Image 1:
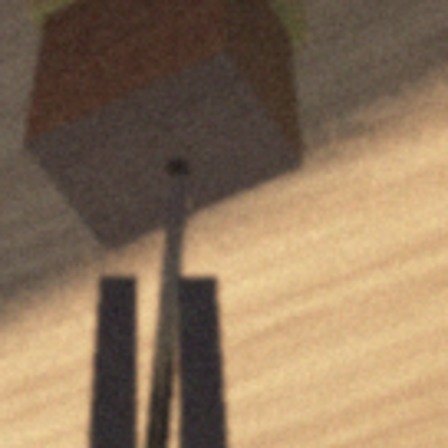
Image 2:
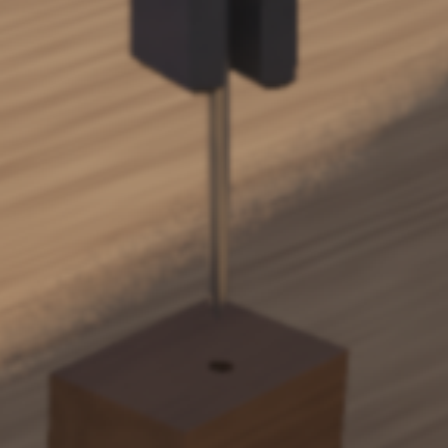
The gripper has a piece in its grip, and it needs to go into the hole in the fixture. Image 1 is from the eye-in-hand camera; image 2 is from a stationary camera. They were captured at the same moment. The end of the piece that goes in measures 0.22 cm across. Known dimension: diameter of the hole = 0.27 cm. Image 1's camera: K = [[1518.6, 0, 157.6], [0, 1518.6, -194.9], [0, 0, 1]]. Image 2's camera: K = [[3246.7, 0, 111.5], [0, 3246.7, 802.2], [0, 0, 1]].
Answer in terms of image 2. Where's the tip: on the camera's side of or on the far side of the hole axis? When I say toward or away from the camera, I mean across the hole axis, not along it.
far side

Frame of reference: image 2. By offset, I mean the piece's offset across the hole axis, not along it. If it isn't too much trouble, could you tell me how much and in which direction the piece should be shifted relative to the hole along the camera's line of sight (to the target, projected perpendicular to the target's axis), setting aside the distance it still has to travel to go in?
2.5 mm toward the camera

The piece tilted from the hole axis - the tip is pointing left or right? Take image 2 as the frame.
right
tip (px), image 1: (180, 171)
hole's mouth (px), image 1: (178, 167)
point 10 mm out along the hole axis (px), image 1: (177, 230)
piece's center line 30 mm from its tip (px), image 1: (161, 391)
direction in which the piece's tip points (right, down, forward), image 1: [0.07, -0.44, 0.90]
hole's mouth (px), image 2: (221, 366)
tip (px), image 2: (217, 320)
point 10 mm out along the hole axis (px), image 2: (226, 273)
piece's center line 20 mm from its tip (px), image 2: (218, 129)
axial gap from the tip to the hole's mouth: 3.8 mm
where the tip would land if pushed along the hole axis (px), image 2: (215, 354)
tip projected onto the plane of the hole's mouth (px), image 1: (181, 148)
